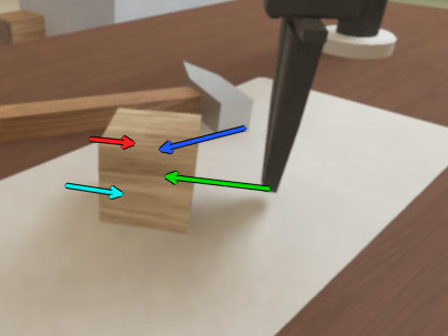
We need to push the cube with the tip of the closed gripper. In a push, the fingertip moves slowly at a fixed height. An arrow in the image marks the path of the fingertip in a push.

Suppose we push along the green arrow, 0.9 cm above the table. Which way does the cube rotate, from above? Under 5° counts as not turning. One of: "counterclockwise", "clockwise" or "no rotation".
counterclockwise
